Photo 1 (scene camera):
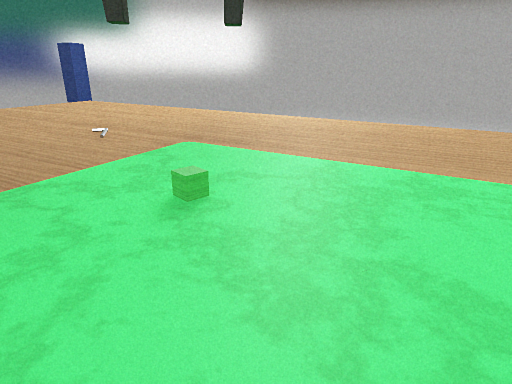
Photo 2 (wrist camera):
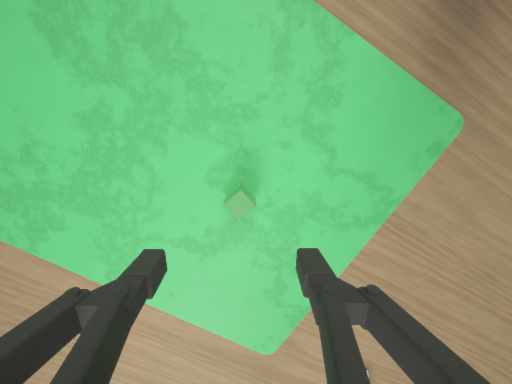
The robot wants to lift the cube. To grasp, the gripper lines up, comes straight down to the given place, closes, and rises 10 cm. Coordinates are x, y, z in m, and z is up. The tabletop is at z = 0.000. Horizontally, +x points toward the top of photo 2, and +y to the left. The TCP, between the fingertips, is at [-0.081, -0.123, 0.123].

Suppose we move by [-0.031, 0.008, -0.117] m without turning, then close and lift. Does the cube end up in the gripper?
No.

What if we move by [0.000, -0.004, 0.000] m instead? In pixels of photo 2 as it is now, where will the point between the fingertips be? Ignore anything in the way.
[239, 259]

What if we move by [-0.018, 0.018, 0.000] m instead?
[196, 291]

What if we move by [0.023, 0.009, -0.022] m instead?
[217, 199]

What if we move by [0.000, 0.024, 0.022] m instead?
[165, 292]

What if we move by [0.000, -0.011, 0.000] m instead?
[254, 259]

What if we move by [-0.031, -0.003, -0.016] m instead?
[239, 289]

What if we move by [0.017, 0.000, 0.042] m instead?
[218, 293]

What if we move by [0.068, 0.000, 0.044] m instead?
[206, 111]
